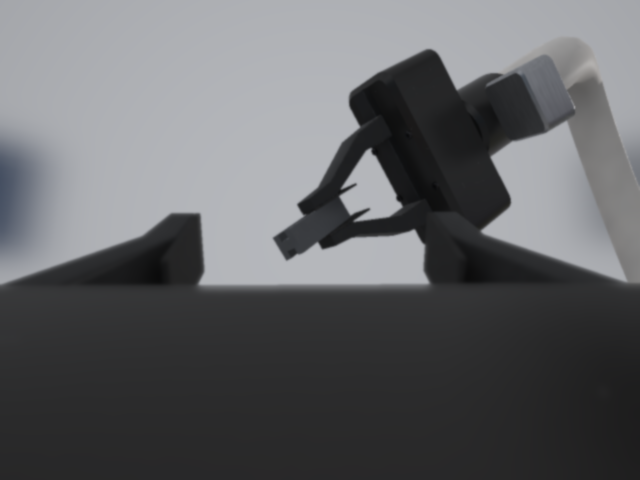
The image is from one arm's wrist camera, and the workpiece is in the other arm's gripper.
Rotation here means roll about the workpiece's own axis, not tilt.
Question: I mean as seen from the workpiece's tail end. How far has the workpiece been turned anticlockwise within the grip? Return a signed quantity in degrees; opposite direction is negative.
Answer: -2

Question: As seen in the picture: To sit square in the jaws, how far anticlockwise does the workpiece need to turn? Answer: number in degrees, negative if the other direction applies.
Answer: -2

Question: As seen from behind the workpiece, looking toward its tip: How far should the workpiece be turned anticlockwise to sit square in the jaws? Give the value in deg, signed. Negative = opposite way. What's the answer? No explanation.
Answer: 2
